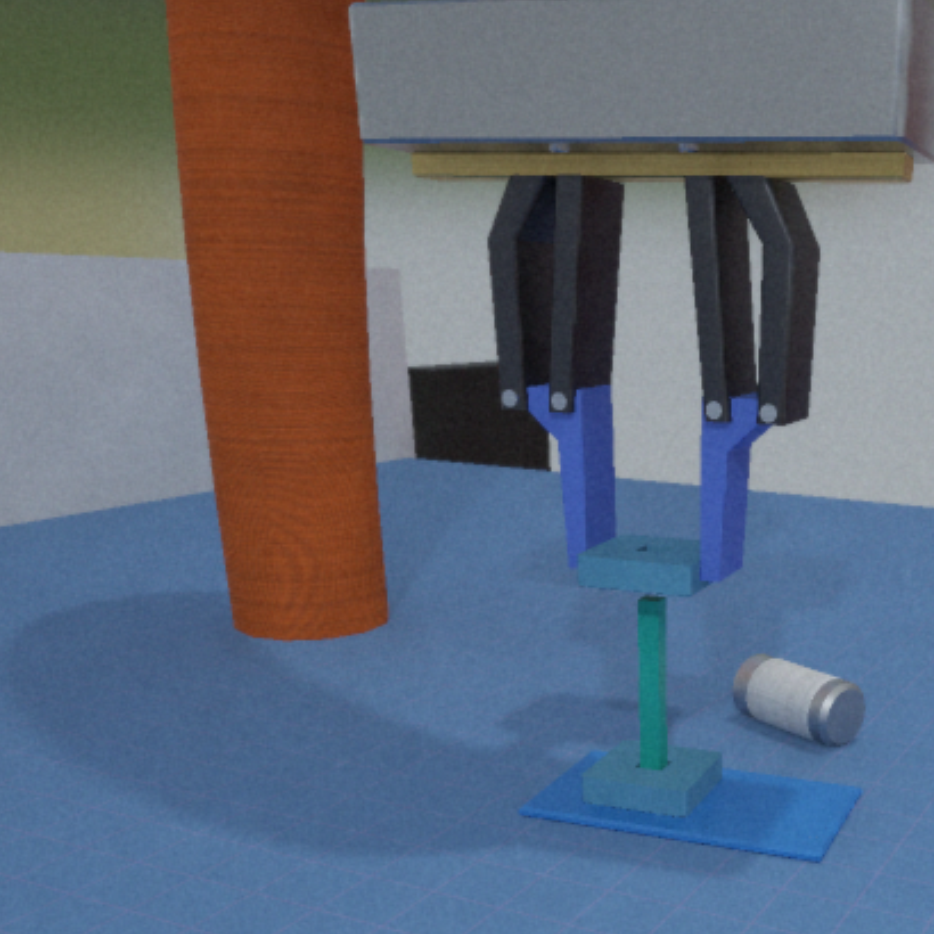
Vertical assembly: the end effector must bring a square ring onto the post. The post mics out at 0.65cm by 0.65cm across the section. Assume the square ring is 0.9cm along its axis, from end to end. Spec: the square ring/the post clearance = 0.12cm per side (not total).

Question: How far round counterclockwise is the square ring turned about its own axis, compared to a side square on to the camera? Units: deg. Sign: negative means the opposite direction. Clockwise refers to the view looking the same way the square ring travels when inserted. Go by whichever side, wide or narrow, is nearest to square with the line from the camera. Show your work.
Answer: Across its leading end, its midline runs from (601, 573) to (710, 584)
Square to the camera, that would run from (596, 578) to (714, 579)
So it's rolled about 22° clockwise
Answer: -22
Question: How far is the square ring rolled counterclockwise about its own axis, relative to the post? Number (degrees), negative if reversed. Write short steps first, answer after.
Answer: Across its leading end, its midline runs from (601, 573) to (710, 584)
Matched to the post, that would run from (601, 573) to (710, 584)
So it's rolled about 0°
Answer: 0
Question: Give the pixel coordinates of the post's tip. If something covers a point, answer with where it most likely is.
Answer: (651, 598)
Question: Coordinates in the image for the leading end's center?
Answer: (655, 579)
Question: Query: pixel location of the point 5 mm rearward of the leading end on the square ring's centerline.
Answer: (655, 562)
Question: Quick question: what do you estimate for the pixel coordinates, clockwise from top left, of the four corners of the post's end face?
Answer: (637, 599), (645, 594), (666, 597), (658, 601)
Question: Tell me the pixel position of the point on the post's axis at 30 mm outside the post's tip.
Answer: (650, 495)
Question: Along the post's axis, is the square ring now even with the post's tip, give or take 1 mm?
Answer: No
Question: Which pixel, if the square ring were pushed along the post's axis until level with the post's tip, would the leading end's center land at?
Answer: (655, 598)
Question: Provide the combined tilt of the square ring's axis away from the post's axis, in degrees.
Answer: 0°
